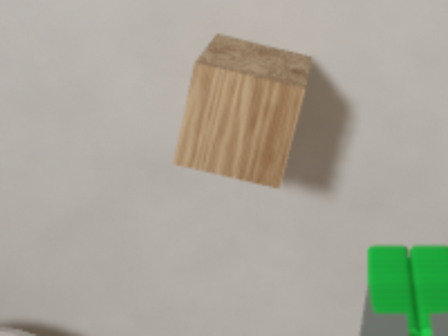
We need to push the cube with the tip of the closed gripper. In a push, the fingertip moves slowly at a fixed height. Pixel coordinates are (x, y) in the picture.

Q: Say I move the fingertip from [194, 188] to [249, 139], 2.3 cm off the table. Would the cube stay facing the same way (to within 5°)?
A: No
